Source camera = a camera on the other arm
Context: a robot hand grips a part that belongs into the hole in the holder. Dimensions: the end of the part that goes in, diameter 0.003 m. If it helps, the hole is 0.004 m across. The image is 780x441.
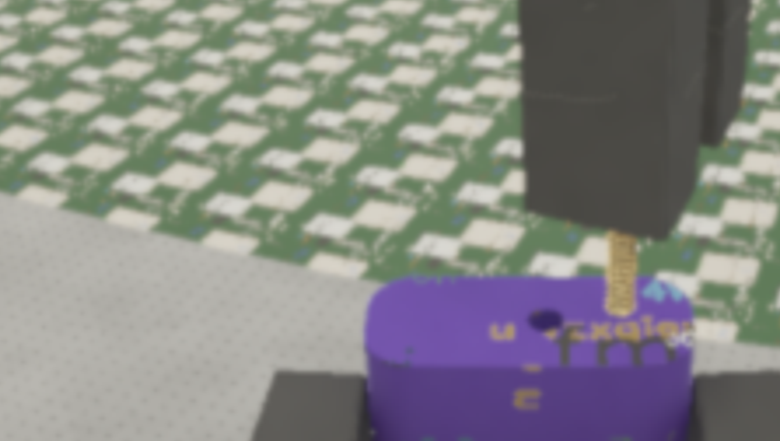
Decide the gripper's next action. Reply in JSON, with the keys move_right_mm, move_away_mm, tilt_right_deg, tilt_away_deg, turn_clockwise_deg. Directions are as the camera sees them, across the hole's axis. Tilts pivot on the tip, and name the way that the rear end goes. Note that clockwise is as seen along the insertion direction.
{"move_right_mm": -7.5, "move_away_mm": 1.6, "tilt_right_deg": 0, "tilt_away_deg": 0, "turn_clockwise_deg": 0}
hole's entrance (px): [546, 320]
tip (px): [620, 308]
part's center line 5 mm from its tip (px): [621, 269]
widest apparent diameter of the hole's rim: 38 px
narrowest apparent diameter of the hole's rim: 23 px
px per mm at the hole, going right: 9.7
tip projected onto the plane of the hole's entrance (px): [619, 331]
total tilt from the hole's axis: 0.3°
